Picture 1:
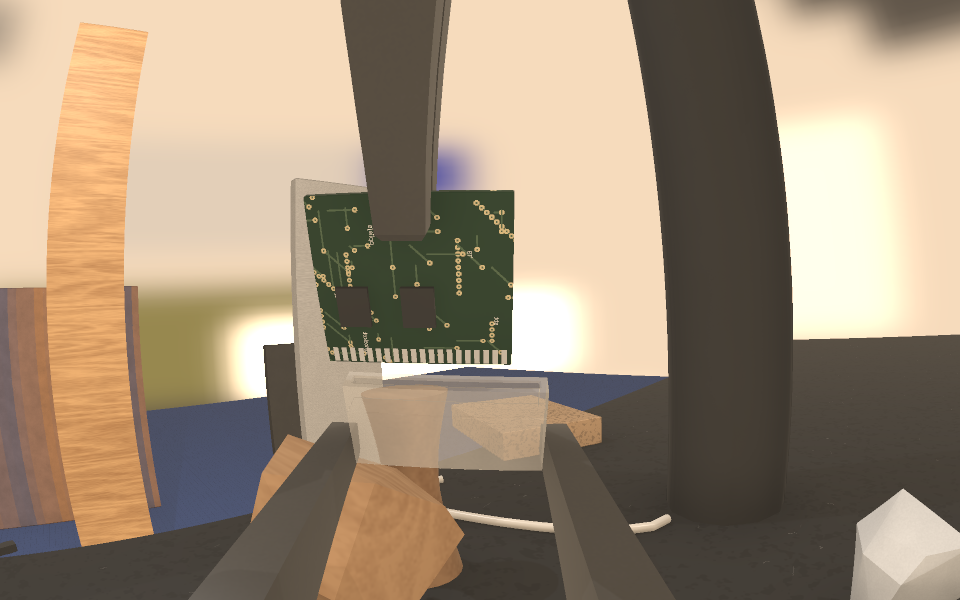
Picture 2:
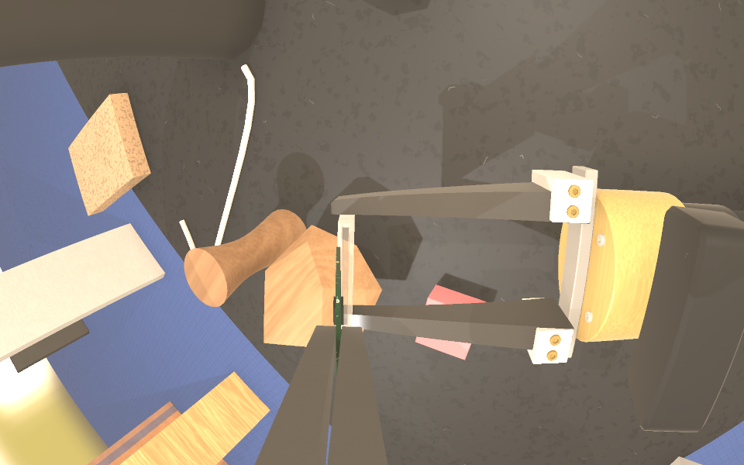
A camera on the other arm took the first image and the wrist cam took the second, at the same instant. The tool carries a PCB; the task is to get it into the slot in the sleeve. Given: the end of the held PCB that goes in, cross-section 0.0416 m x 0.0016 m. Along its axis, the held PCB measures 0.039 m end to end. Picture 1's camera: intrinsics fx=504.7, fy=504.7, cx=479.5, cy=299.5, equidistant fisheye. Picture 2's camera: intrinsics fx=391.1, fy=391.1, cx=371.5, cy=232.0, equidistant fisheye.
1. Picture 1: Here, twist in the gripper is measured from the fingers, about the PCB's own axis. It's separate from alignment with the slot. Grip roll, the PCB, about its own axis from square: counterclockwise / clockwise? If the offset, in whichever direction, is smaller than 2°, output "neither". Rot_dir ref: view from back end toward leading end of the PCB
neither
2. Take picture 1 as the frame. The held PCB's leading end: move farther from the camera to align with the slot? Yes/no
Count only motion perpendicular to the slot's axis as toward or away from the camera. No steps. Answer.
No
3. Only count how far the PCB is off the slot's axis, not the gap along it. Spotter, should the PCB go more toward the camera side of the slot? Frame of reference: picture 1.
Yes
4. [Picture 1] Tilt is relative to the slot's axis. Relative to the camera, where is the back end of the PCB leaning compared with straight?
Toward the camera
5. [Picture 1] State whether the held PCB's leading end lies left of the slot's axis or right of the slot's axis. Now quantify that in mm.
Left, 6 mm
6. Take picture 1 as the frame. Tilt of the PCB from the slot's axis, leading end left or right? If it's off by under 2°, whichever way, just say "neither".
neither
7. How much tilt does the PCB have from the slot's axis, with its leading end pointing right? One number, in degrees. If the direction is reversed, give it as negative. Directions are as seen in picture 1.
+1
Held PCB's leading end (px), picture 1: (418, 362)
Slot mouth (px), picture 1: (444, 382)
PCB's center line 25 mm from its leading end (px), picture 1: (410, 259)
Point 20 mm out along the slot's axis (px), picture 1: (441, 301)
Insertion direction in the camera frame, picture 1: [0.00, 0.91, 0.41]
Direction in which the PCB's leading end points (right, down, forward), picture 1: [0.01, 0.89, 0.46]
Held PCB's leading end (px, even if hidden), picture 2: (338, 296)
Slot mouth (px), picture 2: (344, 279)
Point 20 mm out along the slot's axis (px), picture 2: (342, 300)
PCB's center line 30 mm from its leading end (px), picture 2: (338, 334)
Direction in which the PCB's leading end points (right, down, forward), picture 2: [-0.08, -0.27, 0.96]
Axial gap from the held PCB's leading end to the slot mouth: 4 mm
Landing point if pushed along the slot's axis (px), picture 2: (338, 292)
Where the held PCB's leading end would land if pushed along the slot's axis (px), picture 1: (419, 376)
